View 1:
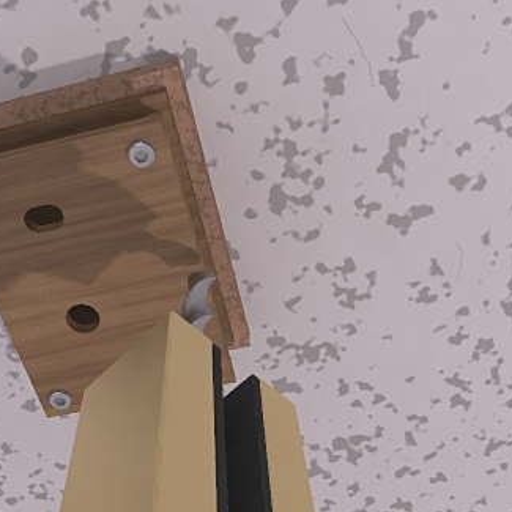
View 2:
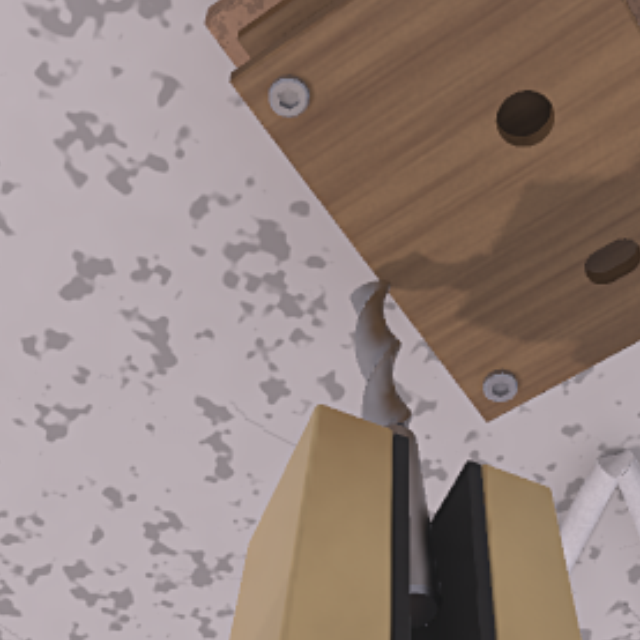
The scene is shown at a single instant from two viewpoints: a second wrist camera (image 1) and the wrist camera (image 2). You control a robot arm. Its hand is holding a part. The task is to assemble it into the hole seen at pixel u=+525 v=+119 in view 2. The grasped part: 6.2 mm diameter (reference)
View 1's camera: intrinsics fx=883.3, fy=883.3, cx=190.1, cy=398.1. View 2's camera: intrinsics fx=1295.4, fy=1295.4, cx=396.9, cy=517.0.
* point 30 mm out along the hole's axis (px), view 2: x=553, y=224
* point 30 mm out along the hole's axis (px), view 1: x=64, y=401
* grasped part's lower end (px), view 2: x=370, y=290
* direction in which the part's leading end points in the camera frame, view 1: [0.07, -0.58, 0.81]
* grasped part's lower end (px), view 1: x=201, y=277
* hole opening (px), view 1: x=82, y=318
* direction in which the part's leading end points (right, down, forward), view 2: [-0.08, -0.65, 0.76]
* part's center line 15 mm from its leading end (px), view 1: x=197, y=313
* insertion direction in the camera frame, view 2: [-0.03, -0.64, 0.77]

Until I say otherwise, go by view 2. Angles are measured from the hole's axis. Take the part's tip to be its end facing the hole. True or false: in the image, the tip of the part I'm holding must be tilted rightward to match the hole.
True

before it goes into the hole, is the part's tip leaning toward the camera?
yes

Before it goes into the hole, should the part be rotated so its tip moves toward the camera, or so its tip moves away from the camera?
It should be rotated so its tip moves away from the camera.
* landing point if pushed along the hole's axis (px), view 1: x=202, y=264
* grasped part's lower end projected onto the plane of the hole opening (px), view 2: x=370, y=271

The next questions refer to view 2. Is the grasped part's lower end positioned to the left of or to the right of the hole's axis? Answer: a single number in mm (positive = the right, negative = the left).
-23.6

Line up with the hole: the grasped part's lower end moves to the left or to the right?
right
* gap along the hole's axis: 5.6 mm

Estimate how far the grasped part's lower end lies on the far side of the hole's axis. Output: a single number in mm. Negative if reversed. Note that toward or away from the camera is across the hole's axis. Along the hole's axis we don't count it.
18.8

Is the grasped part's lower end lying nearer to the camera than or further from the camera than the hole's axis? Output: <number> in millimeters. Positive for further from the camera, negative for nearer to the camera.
18.8
